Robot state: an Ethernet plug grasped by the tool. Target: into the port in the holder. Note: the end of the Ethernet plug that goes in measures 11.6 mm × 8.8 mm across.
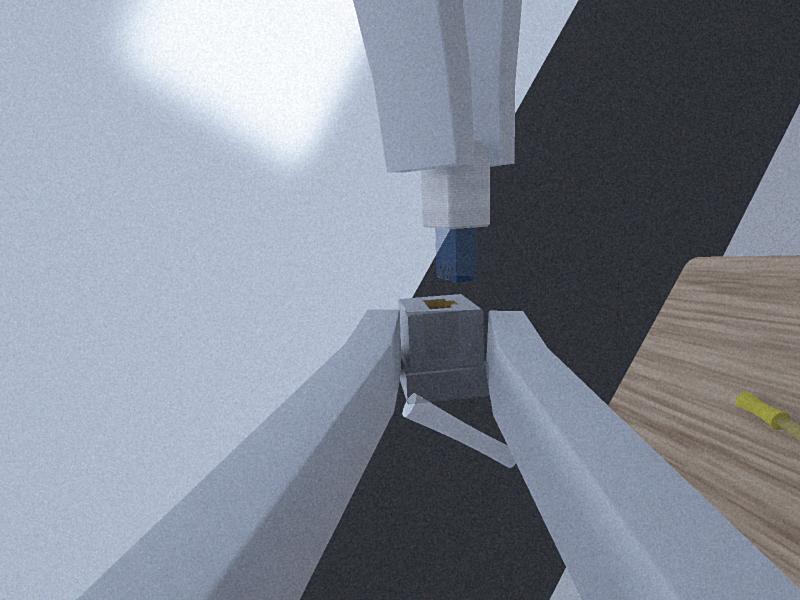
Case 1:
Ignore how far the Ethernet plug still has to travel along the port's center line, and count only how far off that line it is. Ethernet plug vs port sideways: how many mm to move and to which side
5.6 mm, left

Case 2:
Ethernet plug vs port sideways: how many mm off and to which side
5.6 mm, right

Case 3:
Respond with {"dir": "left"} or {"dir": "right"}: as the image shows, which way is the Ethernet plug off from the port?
{"dir": "right"}
